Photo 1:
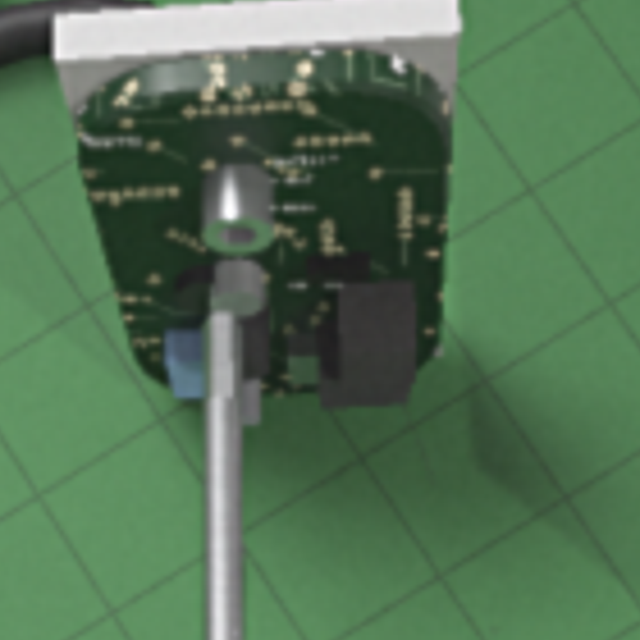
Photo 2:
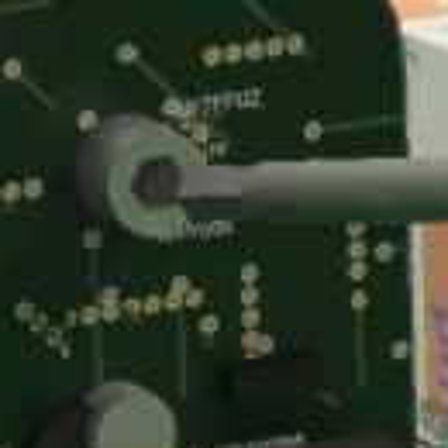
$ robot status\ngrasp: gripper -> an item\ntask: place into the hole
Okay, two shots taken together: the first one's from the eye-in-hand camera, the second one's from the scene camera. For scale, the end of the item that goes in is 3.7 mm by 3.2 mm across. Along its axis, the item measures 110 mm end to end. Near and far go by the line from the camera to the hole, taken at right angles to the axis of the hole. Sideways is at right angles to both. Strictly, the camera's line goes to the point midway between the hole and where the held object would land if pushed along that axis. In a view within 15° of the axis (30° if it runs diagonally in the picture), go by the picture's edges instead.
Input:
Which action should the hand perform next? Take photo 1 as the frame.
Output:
Swing the item's back end 13.0° farther from the camera, pivoting on its tip. Twist it 4.8° counterclockwise, as seen from its back end. Move the item 1.7 mm right and 1.7 mm farther from the camera. Then slide it straight in.
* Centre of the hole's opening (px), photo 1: (238, 235)
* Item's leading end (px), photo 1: (222, 323)
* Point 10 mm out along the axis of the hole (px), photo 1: (240, 331)
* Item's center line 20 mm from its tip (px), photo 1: (223, 497)
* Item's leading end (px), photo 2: (200, 194)
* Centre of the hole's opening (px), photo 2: (158, 183)
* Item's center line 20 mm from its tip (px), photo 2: (340, 191)
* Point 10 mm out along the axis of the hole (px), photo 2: (224, 218)
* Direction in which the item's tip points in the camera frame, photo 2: [-0.43, 0.00, 0.90]
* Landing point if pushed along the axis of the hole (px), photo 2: (134, 160)
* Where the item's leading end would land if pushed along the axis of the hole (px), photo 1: (220, 226)
